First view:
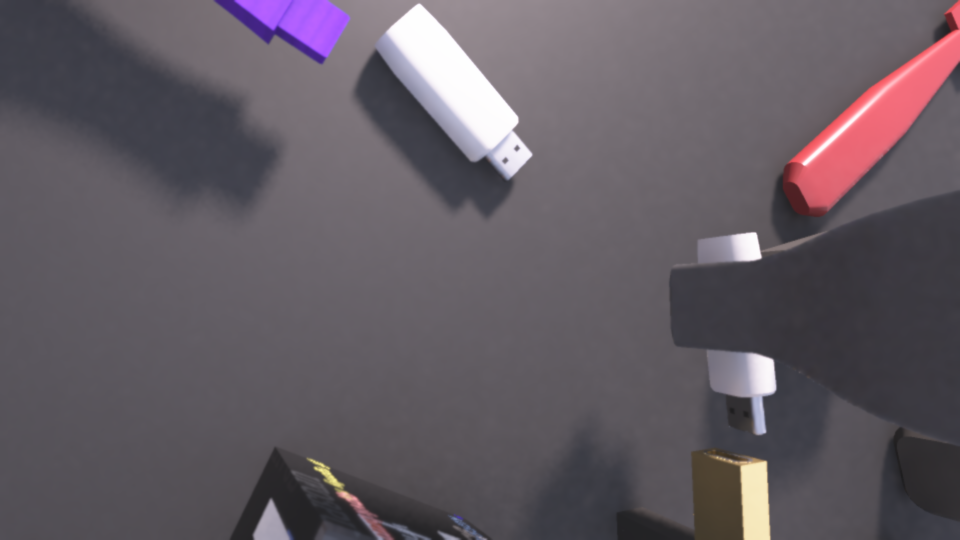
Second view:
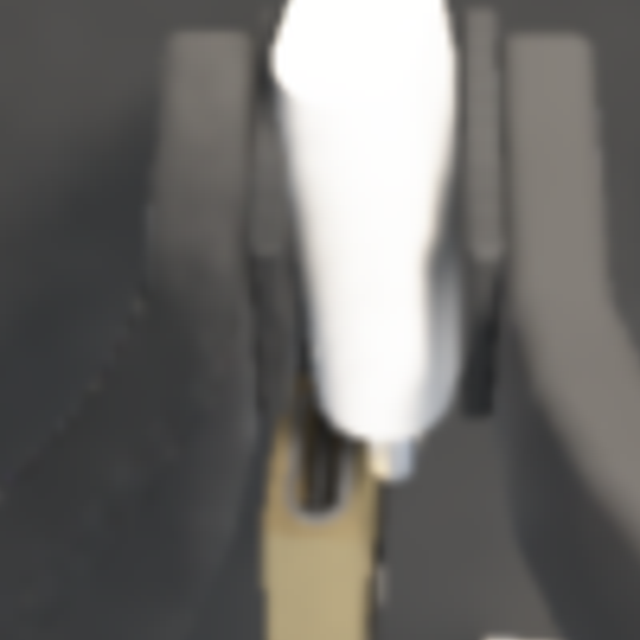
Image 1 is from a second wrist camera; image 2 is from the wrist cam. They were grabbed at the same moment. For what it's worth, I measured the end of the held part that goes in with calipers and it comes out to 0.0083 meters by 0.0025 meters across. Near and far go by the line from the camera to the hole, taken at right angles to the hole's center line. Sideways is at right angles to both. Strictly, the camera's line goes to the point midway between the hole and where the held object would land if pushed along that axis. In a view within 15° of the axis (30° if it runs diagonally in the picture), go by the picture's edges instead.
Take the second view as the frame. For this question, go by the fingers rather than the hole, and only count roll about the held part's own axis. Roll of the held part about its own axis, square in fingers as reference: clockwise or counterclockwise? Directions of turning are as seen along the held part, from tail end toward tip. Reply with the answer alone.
Clockwise

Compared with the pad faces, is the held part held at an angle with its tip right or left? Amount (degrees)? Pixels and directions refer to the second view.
Right, 5 degrees

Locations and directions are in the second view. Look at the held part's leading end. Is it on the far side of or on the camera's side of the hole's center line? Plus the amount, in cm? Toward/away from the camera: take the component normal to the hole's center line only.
Camera's side, 0.03 cm

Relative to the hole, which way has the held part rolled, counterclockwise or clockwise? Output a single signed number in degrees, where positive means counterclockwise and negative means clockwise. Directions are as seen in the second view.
-8

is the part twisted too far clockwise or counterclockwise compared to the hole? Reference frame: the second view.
clockwise

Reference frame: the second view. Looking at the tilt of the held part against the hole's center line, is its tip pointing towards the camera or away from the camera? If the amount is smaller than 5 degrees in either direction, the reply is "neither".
neither

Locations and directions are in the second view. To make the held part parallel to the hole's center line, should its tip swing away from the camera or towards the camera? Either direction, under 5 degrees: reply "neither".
neither

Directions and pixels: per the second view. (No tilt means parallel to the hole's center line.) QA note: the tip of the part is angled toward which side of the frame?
Right

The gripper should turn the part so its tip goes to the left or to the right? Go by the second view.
So the tip goes to the left.

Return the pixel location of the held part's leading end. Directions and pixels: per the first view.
[746, 429]

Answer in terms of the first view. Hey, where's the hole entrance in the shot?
[727, 456]

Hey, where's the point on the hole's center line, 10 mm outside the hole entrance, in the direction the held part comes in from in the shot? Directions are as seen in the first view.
[724, 398]

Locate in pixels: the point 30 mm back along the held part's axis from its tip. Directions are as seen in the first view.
[728, 262]

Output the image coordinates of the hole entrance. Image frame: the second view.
[321, 455]

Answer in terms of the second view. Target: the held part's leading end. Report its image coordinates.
[404, 422]

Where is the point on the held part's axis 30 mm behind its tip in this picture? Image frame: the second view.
[365, 83]

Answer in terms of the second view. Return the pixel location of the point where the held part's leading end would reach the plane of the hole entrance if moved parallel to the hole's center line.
[403, 459]

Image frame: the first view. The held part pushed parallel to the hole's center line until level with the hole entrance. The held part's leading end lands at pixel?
[747, 452]
